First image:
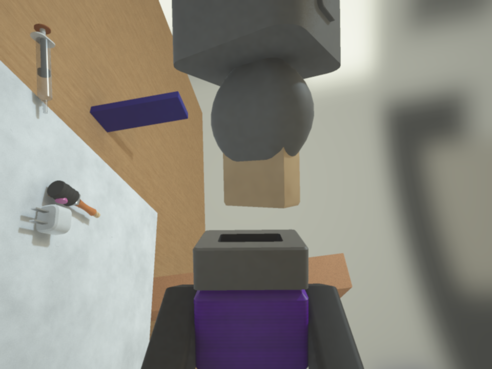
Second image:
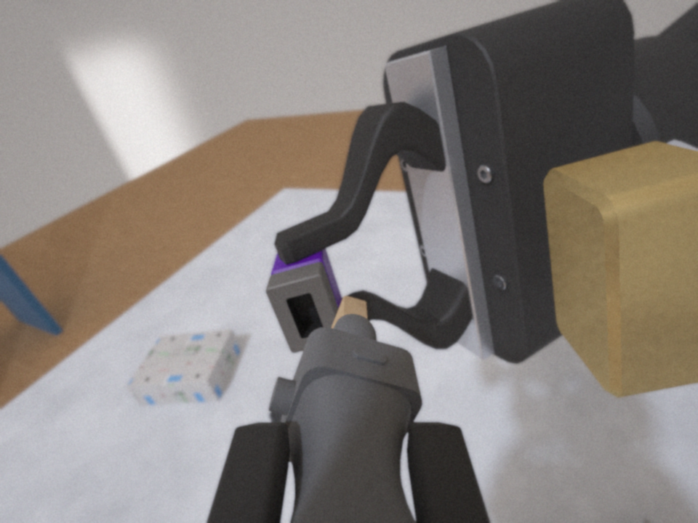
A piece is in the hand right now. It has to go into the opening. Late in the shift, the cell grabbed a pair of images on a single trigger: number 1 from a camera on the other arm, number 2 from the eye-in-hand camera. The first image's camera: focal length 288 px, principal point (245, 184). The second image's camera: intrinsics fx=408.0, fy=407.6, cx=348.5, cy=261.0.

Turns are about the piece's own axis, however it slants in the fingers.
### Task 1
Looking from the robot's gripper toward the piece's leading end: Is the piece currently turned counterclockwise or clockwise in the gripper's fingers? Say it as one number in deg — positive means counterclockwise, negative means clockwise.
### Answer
-19
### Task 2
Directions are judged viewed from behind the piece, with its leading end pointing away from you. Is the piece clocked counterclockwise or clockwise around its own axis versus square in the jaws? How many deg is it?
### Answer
clockwise, 19°
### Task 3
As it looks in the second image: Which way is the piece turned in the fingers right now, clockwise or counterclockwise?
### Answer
clockwise
